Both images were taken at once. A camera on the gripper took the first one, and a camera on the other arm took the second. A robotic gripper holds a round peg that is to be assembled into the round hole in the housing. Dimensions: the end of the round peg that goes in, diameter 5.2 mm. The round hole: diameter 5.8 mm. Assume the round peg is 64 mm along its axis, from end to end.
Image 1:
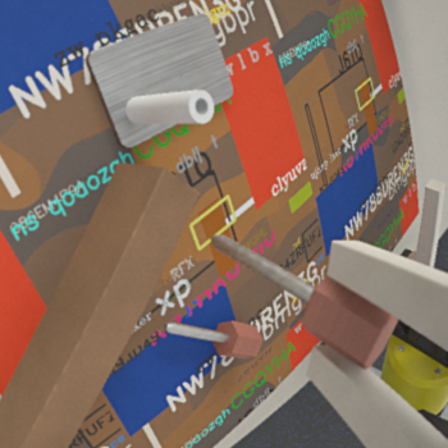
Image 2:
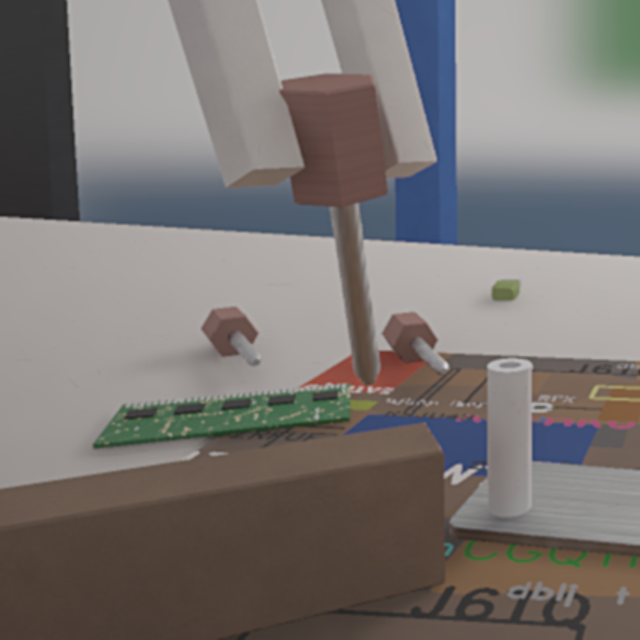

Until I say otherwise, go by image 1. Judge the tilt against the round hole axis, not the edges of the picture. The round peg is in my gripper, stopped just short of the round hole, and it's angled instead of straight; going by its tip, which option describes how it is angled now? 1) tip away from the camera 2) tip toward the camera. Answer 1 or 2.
2
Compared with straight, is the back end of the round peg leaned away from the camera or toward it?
Away from the camera
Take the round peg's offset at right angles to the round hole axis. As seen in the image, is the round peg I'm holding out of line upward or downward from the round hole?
downward
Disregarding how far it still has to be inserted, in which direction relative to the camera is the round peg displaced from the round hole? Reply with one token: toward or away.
away
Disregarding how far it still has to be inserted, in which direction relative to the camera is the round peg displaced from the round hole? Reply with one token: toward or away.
away
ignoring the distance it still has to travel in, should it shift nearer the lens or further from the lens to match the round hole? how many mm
nearer the lens, 5 mm
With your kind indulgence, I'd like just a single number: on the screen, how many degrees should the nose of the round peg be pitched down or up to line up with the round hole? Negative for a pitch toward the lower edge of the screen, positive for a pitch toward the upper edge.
-11.2°
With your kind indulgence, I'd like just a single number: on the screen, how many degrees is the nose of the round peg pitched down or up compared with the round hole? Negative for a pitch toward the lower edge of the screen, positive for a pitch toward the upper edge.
+11.2°
